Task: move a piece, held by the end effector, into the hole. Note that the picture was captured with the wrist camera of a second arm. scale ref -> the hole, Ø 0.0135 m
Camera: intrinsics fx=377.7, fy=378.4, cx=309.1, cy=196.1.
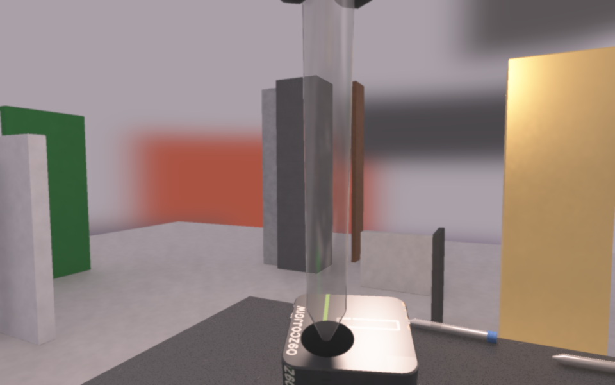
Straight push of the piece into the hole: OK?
Yes. It's lined up and straight, so push it straight in.

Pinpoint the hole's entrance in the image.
(327, 337)

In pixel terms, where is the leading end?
(326, 337)

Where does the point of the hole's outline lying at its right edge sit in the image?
(354, 337)

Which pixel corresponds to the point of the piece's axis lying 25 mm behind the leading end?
(326, 247)

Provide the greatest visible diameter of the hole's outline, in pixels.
54

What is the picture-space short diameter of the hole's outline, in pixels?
37

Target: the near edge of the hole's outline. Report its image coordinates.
(327, 357)

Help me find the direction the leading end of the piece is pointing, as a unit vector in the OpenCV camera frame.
[0.01, 0.94, 0.33]

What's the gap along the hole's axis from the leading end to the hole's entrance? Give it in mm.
0.2 mm

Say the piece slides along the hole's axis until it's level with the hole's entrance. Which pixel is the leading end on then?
(326, 338)

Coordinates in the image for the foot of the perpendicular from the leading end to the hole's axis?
(327, 337)

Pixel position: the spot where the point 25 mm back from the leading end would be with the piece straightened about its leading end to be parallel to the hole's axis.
(325, 247)
